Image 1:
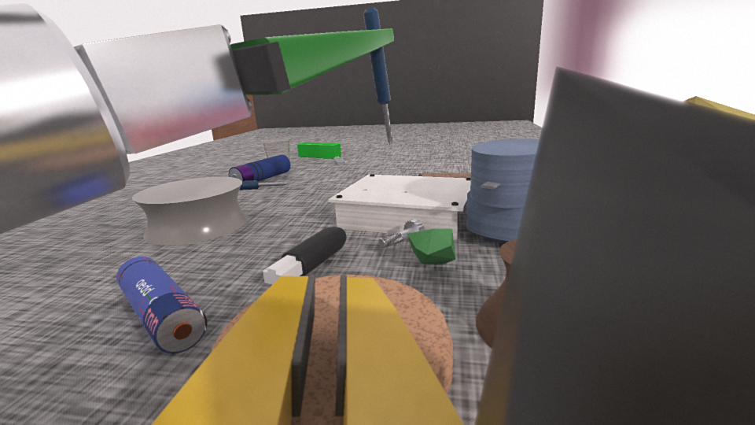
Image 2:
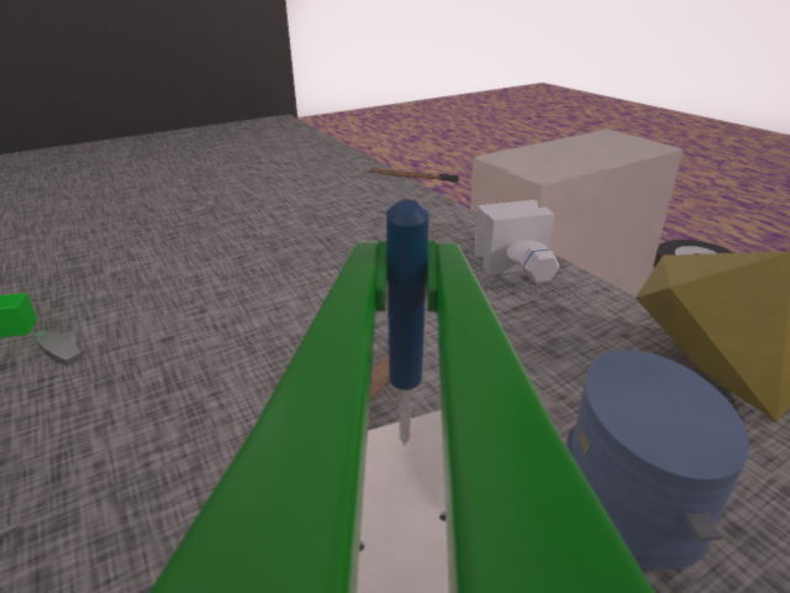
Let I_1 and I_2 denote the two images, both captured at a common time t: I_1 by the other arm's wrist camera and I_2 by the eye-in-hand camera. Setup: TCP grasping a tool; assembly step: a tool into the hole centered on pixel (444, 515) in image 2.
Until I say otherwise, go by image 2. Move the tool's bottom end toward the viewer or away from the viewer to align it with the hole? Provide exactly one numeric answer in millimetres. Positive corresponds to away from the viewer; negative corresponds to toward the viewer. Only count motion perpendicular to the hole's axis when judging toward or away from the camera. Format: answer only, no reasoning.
-2.6

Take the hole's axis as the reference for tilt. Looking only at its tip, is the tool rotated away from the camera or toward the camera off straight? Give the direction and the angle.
Away from the camera, 10°

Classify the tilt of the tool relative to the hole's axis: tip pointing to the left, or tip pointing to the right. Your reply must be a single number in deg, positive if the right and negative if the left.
-1

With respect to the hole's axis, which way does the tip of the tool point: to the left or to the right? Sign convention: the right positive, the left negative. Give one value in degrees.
-1

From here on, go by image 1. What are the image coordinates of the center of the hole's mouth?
(404, 192)

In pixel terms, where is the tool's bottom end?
(391, 148)

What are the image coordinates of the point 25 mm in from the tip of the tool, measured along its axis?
(385, 111)

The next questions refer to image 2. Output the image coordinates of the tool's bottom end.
(404, 445)

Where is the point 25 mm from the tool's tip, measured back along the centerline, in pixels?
(405, 393)

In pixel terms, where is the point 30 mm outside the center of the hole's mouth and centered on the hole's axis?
(448, 450)

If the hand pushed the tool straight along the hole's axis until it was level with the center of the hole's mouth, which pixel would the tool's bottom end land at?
(405, 507)

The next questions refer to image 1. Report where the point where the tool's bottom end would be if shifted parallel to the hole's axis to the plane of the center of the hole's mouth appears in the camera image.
(392, 188)

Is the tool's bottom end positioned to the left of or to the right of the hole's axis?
left
